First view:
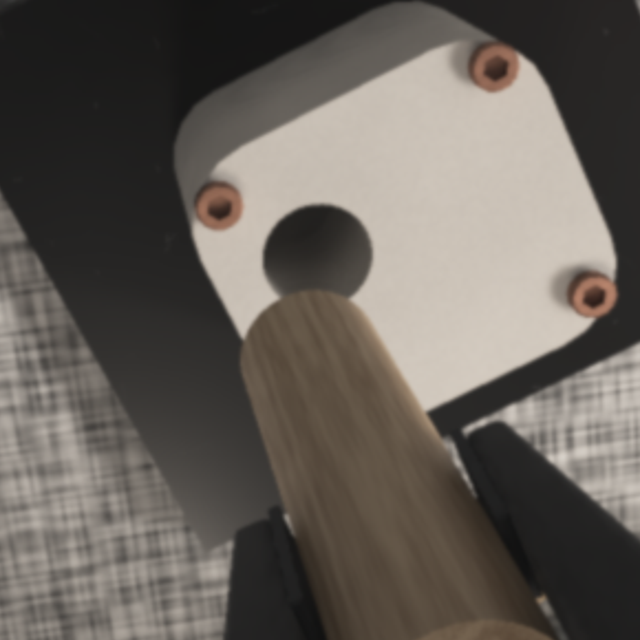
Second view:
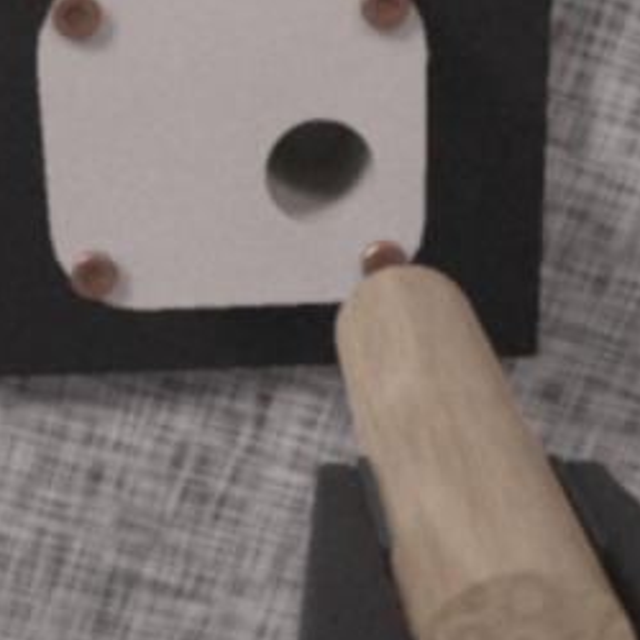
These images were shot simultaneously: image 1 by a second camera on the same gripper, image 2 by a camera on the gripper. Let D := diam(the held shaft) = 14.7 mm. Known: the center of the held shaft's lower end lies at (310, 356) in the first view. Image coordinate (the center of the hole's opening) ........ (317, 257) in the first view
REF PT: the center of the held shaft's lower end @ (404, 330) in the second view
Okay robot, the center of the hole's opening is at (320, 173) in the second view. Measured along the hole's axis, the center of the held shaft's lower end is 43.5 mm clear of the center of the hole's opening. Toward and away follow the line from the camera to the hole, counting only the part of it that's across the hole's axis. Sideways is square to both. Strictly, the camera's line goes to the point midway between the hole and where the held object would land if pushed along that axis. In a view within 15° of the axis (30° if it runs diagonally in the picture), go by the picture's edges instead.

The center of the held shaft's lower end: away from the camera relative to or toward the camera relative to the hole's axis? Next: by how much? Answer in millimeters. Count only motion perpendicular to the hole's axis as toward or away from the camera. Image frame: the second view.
Away, 7.6 mm
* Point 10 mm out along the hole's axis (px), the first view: (330, 281)
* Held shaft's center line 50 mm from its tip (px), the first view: (425, 613)
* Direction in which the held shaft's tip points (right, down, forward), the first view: [-0.08, -0.33, 0.94]
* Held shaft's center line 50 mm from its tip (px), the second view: (488, 569)
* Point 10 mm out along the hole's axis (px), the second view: (326, 193)
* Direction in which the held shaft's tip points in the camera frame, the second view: [-0.02, -0.32, 0.95]
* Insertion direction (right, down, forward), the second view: [-0.03, -0.33, 0.94]
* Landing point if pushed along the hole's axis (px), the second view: (362, 215)
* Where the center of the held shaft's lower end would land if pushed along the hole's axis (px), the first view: (259, 237)
